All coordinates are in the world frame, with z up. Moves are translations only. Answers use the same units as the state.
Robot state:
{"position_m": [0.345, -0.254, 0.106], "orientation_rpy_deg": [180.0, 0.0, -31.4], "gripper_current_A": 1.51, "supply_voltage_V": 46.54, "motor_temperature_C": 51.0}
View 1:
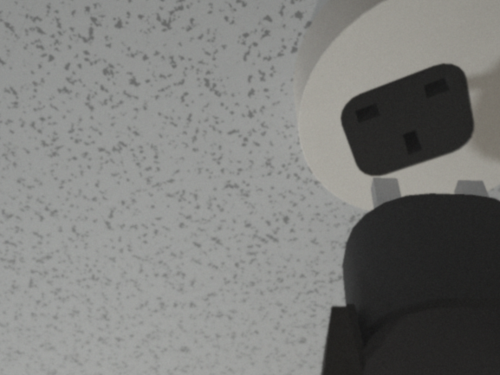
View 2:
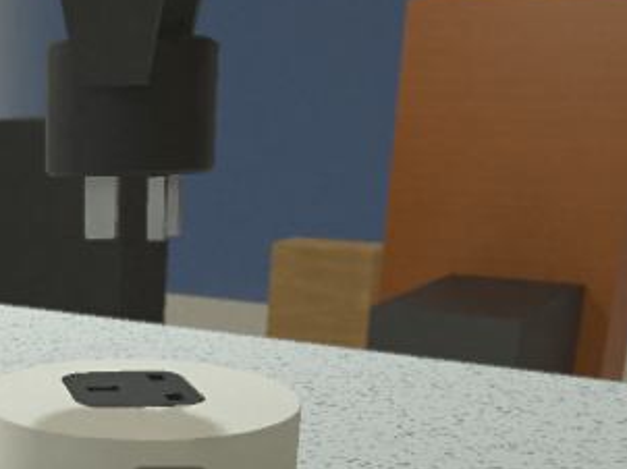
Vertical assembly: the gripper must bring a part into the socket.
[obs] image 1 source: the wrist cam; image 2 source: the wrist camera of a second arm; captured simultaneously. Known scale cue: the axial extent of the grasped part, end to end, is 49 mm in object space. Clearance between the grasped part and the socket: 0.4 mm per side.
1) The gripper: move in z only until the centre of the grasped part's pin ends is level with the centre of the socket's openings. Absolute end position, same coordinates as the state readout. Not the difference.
[0.345, -0.254, 0.066]
